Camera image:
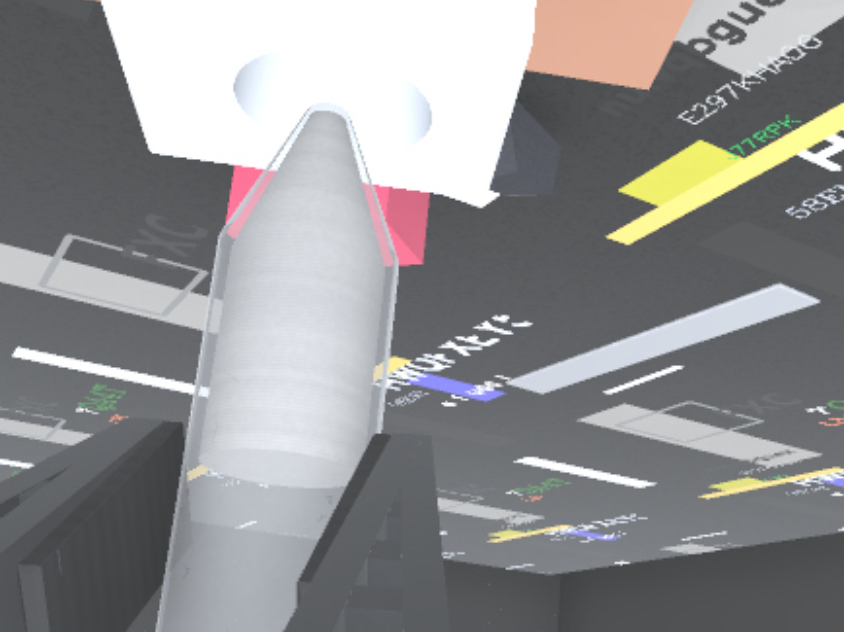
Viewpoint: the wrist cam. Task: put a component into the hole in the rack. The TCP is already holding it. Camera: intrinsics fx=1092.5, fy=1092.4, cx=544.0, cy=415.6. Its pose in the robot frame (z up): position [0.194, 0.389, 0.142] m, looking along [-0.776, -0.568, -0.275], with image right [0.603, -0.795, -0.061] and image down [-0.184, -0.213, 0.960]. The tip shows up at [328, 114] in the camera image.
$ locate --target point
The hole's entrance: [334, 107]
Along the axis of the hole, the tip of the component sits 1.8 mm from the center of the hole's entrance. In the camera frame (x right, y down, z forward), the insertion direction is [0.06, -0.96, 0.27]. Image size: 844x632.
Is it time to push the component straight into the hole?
Yes. It's lined up and straight, so push it straight in.
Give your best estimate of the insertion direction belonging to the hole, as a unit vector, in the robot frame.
[0.00, 0.00, -1.00]
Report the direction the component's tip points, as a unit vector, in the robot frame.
[-0.01, -0.01, -1.00]
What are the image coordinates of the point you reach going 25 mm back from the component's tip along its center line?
[304, 298]
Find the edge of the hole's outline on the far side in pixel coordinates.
[328, 153]
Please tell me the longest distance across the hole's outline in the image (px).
201
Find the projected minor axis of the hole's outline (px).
102
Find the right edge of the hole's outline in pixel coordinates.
[431, 125]
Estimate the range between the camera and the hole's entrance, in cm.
14.7 cm
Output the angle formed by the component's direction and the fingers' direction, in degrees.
53
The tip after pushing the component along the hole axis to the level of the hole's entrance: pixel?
[330, 102]
